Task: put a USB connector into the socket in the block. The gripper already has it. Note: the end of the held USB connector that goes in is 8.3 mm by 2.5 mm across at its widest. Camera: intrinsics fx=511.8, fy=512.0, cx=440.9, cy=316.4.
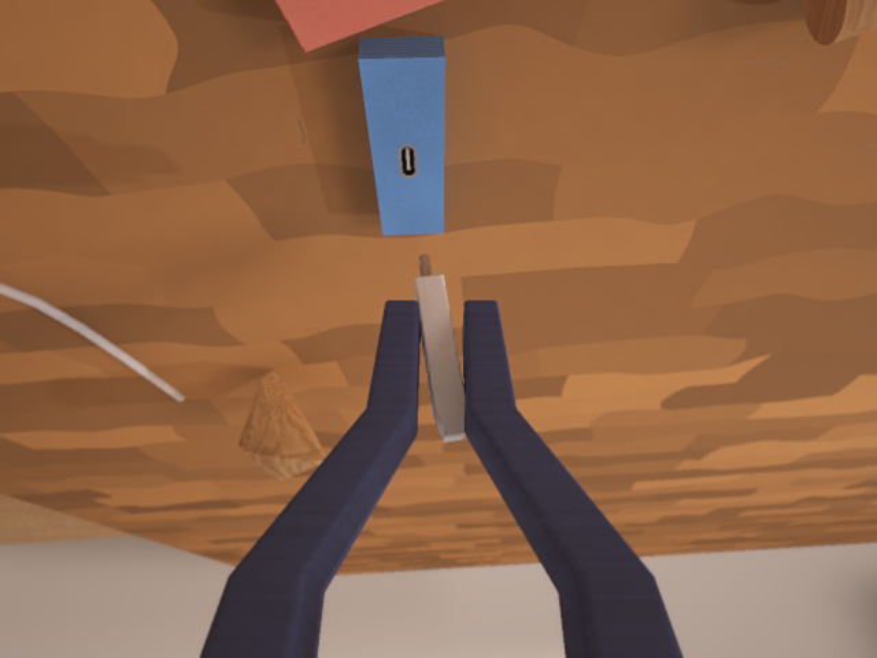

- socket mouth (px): (408, 161)
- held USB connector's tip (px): (424, 262)
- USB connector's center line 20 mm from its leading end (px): (437, 338)
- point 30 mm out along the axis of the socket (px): (409, 255)
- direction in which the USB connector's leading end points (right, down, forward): [-0.16, -0.91, 0.37]
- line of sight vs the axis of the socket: 40°
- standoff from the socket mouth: 22.8 mm

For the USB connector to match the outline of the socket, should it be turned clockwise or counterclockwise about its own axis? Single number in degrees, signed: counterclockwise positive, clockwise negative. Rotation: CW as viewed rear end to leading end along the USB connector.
0

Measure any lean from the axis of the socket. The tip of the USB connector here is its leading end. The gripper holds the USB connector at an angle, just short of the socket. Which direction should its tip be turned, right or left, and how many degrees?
Right, 7 degrees

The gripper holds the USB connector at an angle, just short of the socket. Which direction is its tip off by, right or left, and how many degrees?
Left, 7 degrees

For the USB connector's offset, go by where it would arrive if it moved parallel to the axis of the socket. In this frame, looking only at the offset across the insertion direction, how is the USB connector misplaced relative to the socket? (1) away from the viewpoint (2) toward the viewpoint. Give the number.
1

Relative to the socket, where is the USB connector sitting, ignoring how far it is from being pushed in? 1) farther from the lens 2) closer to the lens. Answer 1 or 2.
1

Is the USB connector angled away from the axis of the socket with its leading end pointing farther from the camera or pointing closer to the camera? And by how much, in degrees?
10° closer

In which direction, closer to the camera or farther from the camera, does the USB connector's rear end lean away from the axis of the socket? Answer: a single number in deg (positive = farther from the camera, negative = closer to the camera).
10
